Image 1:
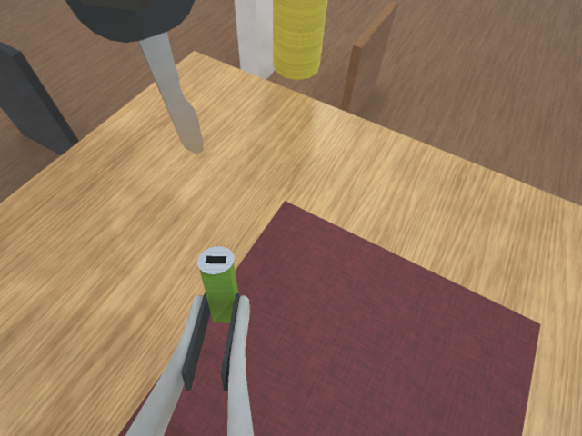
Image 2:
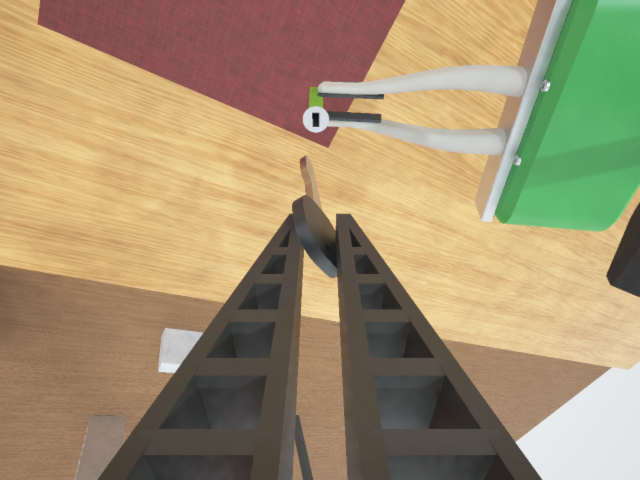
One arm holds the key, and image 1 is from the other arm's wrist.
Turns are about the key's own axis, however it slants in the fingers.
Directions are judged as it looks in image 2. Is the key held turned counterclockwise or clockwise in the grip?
Counterclockwise
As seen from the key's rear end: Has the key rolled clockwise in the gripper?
No
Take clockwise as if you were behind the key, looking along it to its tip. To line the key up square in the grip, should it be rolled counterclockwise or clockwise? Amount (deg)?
Clockwise, 31°
